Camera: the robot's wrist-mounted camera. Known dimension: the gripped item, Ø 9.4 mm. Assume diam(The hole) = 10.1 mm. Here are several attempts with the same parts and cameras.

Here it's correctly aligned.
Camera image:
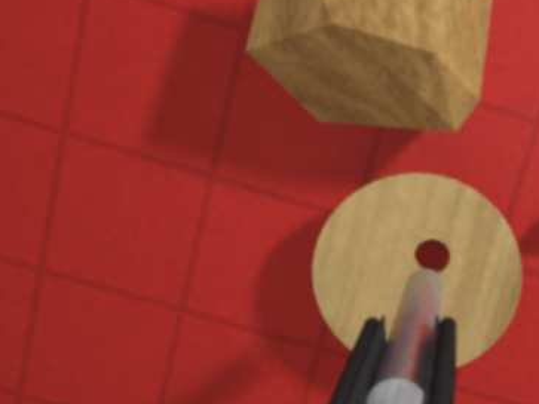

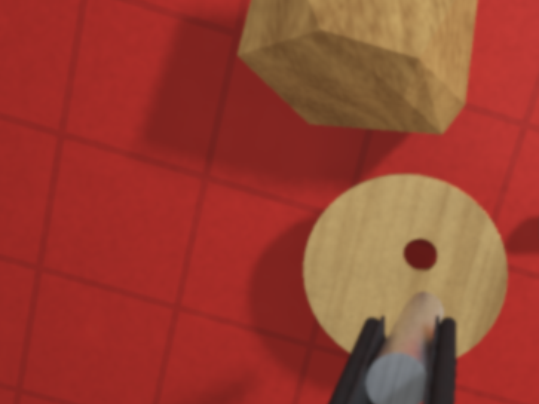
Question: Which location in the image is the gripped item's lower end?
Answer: (423, 311)
